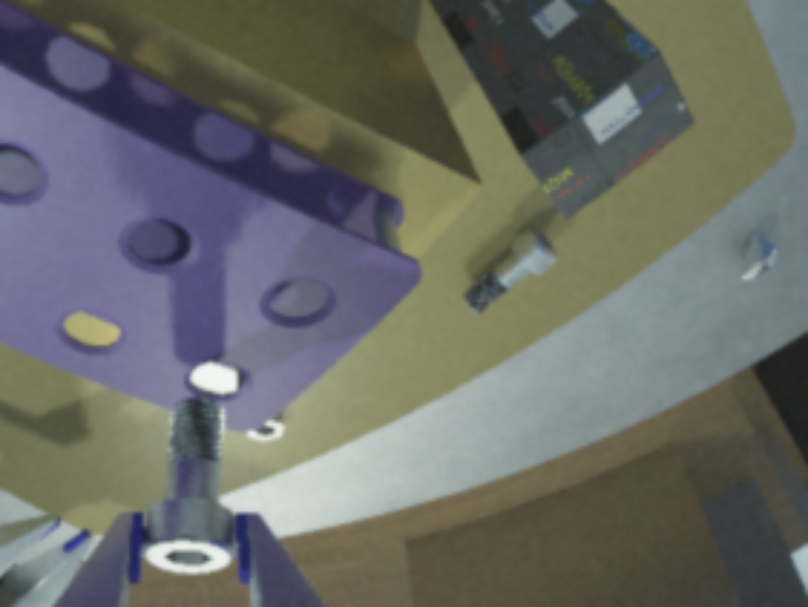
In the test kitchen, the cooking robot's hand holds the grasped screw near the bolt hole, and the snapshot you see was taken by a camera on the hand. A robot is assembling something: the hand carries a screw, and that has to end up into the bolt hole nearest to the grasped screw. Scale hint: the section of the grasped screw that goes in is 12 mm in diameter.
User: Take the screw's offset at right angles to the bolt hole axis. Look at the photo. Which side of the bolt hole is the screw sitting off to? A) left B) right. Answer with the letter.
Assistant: A
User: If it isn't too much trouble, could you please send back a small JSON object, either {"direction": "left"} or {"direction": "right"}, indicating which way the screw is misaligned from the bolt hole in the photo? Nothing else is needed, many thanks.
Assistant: {"direction": "left"}
